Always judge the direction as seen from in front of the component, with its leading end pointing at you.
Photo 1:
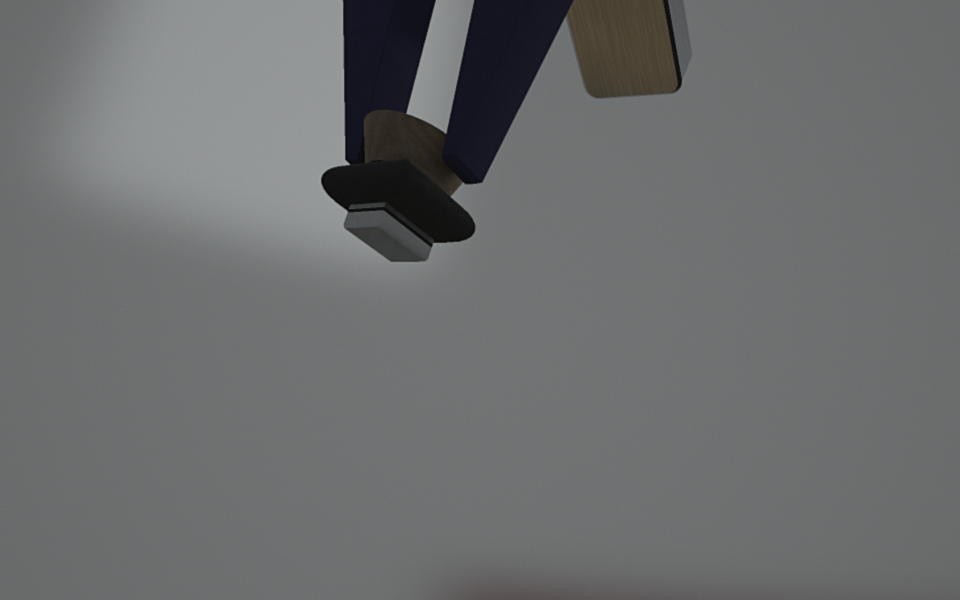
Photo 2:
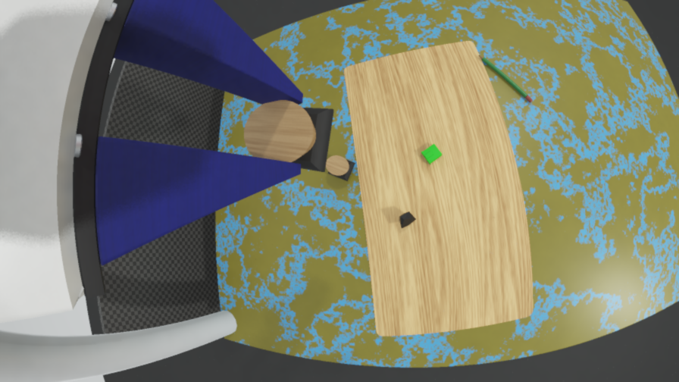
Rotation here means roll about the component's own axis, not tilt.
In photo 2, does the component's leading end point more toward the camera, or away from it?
away
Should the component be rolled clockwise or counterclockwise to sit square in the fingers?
clockwise
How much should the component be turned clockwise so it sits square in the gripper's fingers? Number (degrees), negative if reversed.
9.8
